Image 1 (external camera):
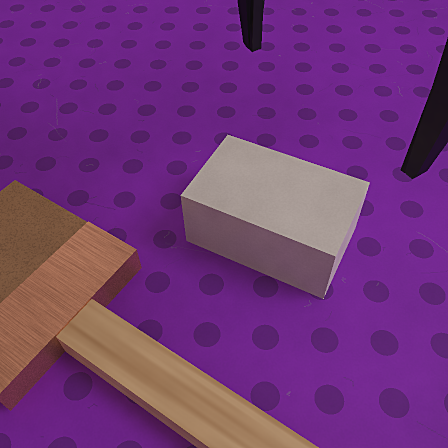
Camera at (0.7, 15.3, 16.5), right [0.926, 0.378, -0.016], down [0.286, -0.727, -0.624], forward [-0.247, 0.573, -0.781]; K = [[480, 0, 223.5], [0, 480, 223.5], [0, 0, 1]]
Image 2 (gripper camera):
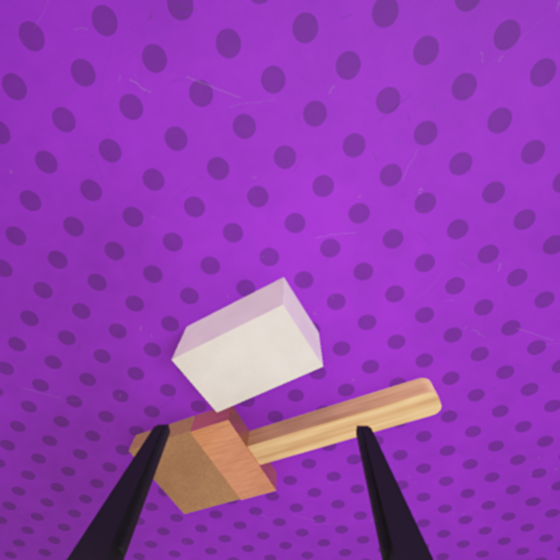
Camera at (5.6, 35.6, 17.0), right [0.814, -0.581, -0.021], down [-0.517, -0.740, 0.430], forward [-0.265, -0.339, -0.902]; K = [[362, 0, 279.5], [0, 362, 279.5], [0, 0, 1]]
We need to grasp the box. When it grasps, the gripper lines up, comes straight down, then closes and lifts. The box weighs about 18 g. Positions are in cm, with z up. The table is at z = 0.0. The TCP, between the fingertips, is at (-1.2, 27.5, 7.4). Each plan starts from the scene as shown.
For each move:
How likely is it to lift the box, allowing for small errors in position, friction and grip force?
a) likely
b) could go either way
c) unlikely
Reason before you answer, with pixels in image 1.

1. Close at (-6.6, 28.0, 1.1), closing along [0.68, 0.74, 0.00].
Open fingertips: (109, 212) and (253, 162)
Their height above the table: 1.1 cm
Way in: clear.
The fingers overlap it by 1.8 cm from their tips.
They meet a corner or a slope.
That's too steep for friction to hold.
Answer: c

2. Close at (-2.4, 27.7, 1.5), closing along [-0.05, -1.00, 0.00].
Open fingertips: (240, 276) and (300, 159)
Their height above the table: 1.5 cm
Way in: clear.
The fingers overlap it by 1.4 cm from their tips.
Width at the pads: 3.8 cm
Once gripped, the pads press on it head-on.
Weight: about 18 g
Center of mass: (273, 213), 0.0 cm horizontally from the middle of where it's gripped
The pads can hold that.
Answer: a

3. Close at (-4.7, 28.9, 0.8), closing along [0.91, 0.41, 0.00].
Open fingertips: (155, 190) and (307, 184)
Their height above the table: 0.8 cm
Way in: clear.
The fingers overlap it by 2.1 cm from their tips.
They meet a corner or a slope.
That's too steep for friction to hold.
Answer: c

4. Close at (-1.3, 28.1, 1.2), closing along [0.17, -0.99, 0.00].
Open fingertips: (290, 286) and (309, 160)
Their height above the table: 1.2 cm
Way in: clear.
The fingers overlap it by 1.7 cm from their tips.
Width at the pads: 4.0 cm
Once gripped, the pads press on it about 10° from head-on.
Weight: about 18 g
Center of mass: (273, 213), 1.1 cm horizontally from the middle of where it's gripped
The pads can hold that.
Answer: a

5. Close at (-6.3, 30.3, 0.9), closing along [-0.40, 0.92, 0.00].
Open fingertips: (211, 110) and (212, 211)
Their height above the table: 0.9 cm
Way in: a finger hits the box at (215, 182).
Answer: c

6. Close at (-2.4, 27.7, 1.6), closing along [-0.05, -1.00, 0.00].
Open fingertips: (239, 275) and (300, 157)
Their height above the table: 1.6 cm
Way in: clear.
The fingers overlap it by 1.3 cm from their tips.
Width at the pads: 3.8 cm
Once gripped, the pads press on it head-on.
Weight: about 18 g
Center of mass: (273, 213), 0.1 cm horizontally from the middle of where it's gripped
The pads can hold that.
Answer: a

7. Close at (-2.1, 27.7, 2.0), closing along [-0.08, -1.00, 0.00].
Open fingertips: (246, 268) and (312, 151)
Their height above the table: 2.0 cm
Way in: clear.
The fingers overlap it by 0.9 cm from their tips.
Width at the pads: 3.8 cm
Once gripped, the pads press on it head-on.
Weight: about 18 g
Center of mass: (273, 213), 0.3 cm horizontally from the middle of where it's gripped
The pads can hold that.
Answer: a

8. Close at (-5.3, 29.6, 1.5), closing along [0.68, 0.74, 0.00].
Open fingertips: (152, 187) and (291, 140)
Their height above the table: 1.5 cm
Way in: clear.
The fingers overlap it by 1.4 cm from their tips.
They meet a corner or a slope.
That's too steep for friction to hold.
Answer: c
